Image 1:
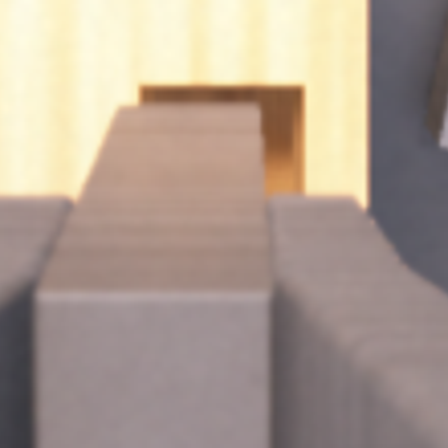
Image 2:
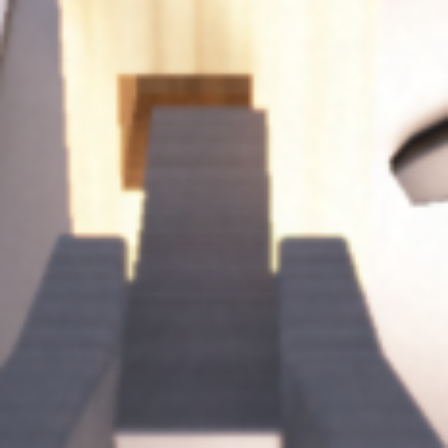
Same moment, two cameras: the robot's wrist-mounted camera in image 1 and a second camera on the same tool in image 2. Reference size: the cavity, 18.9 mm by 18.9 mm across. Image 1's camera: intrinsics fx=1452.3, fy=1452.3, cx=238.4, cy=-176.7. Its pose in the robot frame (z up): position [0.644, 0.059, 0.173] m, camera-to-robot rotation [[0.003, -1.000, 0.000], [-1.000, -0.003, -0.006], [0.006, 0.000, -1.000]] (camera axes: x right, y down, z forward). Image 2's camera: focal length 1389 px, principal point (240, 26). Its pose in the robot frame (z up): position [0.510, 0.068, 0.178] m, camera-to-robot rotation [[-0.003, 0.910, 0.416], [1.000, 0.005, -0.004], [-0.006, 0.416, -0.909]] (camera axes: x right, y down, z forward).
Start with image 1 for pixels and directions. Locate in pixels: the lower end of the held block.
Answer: (188, 175)

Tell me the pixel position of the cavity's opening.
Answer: (222, 166)

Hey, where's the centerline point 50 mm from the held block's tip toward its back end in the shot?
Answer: (165, 335)

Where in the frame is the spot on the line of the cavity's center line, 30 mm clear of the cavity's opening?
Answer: (220, 243)

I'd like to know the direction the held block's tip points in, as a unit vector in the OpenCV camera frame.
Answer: [0.00, 0.00, 1.00]

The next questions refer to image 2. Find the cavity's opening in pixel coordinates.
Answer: (185, 134)

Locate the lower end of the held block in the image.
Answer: (211, 155)

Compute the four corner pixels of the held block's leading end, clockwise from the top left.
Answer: (152, 105), (268, 105), (267, 204), (155, 204)

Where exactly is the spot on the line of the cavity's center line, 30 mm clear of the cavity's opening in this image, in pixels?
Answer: (175, 256)

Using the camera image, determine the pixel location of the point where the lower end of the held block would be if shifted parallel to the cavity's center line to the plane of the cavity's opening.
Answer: (212, 137)

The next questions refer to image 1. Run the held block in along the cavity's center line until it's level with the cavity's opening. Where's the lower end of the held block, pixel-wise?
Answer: (189, 163)

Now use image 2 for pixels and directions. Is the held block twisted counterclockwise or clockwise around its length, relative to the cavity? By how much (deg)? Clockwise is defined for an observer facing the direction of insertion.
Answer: Counterclockwise, 0.2 deg

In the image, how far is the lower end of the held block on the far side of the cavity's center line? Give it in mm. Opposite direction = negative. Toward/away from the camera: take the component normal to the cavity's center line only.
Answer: 0.1
